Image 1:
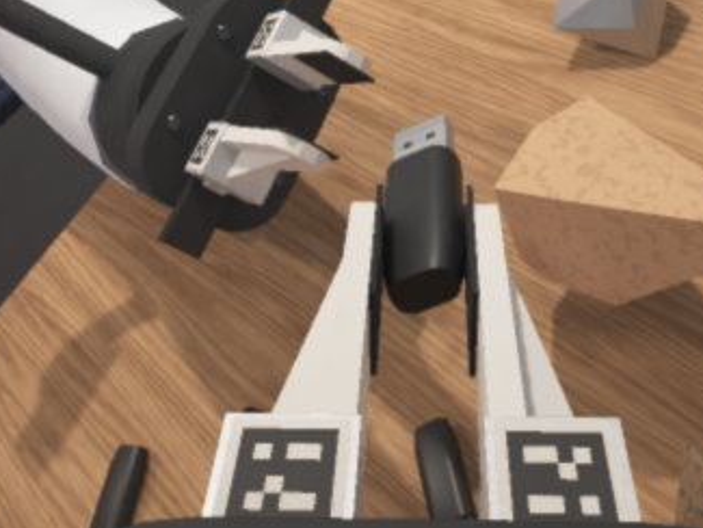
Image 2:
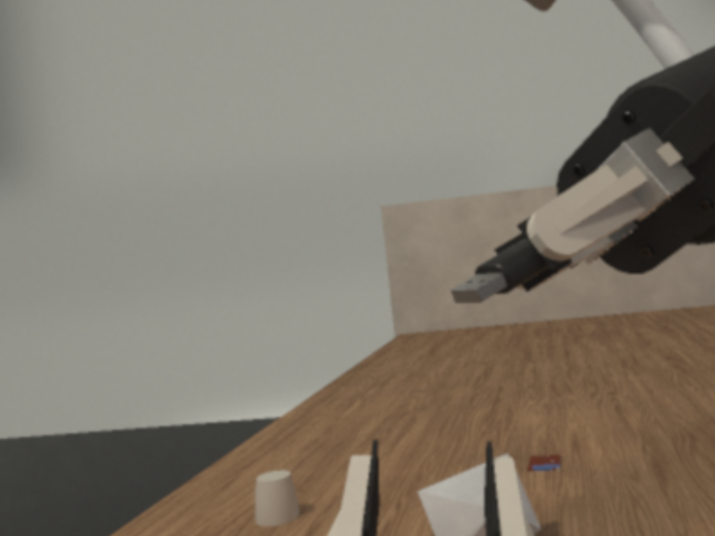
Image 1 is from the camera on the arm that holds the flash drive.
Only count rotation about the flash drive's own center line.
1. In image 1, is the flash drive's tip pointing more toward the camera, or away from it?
away
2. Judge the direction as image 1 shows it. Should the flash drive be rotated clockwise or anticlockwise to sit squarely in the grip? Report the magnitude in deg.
28° clockwise
